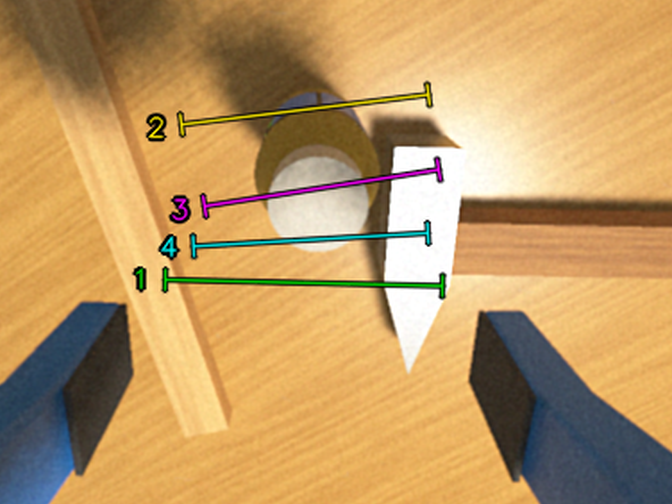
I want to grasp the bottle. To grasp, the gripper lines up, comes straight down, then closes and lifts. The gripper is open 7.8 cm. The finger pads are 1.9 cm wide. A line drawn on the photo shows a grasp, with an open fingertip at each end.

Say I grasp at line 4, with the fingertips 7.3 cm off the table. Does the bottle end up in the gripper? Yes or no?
No
